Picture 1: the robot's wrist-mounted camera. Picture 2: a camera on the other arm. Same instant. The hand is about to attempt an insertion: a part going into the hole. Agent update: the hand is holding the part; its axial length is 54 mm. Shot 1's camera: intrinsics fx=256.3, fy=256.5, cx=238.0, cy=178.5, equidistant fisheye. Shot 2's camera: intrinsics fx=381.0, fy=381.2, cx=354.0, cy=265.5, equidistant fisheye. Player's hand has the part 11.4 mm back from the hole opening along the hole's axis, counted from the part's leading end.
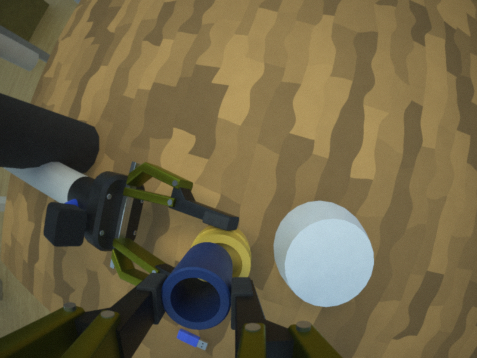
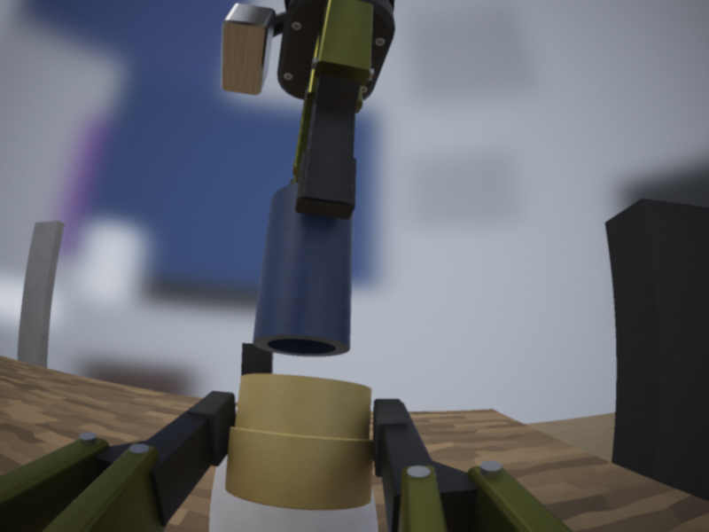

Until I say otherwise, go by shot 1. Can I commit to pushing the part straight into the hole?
No. Shift the part 0.0068 m right and 0.0018 m away from the camera. Then push it straight in.
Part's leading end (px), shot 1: [207, 265]
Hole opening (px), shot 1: [218, 265]
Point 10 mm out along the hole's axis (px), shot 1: [218, 270]
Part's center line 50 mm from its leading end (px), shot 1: [196, 297]
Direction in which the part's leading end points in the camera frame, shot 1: [-0.01, 0.04, 1.00]
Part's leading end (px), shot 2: [301, 347]
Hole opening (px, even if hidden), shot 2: [306, 385]
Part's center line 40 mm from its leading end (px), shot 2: [309, 236]
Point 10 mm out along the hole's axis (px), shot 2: [308, 356]
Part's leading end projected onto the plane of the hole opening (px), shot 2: [298, 382]
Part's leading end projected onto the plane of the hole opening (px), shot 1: [209, 260]
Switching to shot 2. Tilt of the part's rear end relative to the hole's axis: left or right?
Left
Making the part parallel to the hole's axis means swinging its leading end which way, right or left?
Left
